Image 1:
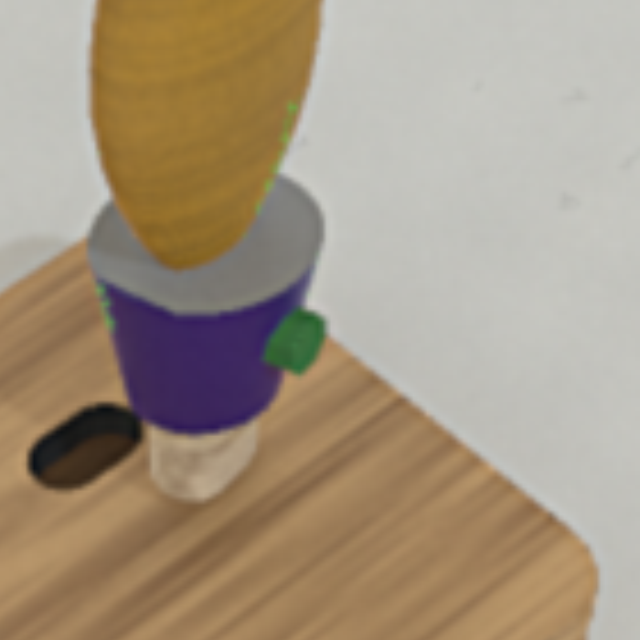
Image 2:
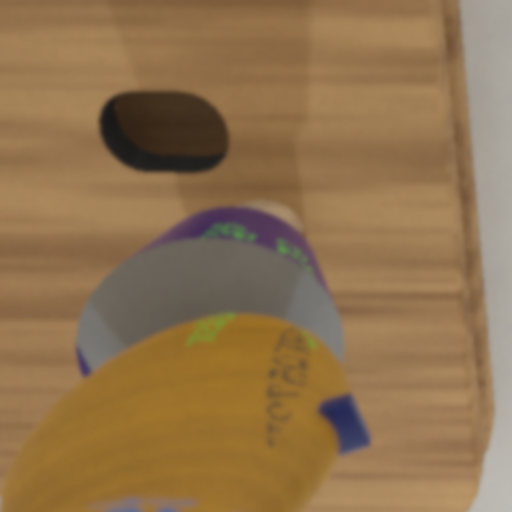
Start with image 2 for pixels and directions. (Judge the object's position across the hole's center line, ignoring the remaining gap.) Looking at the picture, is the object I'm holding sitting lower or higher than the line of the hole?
lower
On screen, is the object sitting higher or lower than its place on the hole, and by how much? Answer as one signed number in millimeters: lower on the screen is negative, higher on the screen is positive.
-8.7 mm
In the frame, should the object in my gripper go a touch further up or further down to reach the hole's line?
up
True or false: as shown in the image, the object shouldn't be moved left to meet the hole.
False
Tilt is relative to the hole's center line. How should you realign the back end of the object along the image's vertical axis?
Tilt it down
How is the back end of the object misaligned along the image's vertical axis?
Tilted up
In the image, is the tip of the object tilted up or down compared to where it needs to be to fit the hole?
down
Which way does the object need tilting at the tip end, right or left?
Right
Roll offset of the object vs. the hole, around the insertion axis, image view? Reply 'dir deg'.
ccw 15
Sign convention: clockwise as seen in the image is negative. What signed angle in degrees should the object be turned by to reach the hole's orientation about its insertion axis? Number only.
-15
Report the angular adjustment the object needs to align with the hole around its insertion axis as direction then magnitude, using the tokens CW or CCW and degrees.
CW 15
